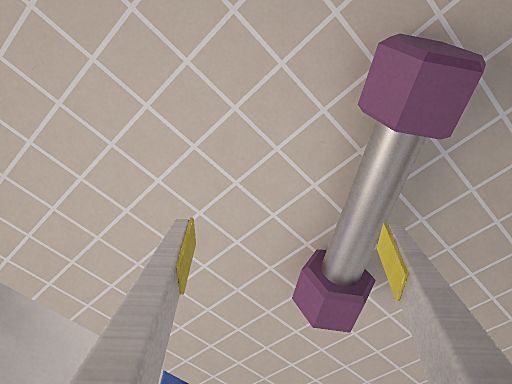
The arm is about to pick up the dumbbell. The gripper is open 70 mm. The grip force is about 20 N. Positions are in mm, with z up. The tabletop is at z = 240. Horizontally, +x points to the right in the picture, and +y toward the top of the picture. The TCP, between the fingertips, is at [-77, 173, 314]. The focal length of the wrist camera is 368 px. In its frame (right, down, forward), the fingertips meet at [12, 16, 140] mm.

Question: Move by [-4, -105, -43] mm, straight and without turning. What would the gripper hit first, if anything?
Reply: The dumbbell

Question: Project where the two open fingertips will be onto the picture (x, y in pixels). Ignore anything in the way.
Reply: [214, 314] and [324, 317]

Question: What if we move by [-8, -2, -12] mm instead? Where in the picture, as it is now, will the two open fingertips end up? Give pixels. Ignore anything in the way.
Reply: [180, 214] and [351, 218]

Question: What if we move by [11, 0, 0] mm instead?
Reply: [222, 231] and [407, 235]
